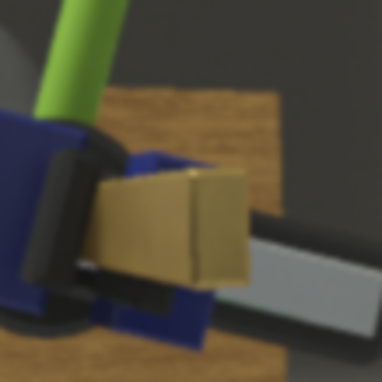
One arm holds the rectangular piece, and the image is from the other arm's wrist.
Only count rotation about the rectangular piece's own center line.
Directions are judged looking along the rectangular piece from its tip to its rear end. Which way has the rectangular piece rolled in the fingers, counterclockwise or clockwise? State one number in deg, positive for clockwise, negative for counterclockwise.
-15

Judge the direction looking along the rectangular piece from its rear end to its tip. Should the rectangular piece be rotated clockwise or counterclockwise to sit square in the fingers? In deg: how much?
counterclockwise, 15°

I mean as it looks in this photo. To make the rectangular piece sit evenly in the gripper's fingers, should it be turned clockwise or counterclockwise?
clockwise
